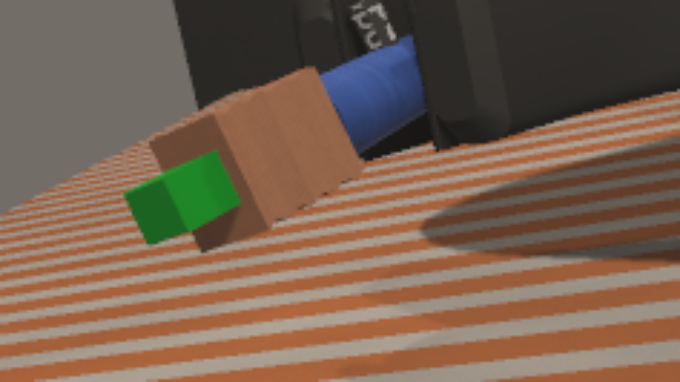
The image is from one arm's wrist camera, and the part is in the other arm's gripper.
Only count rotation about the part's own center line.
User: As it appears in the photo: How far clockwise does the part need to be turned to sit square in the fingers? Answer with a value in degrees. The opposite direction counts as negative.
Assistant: 11
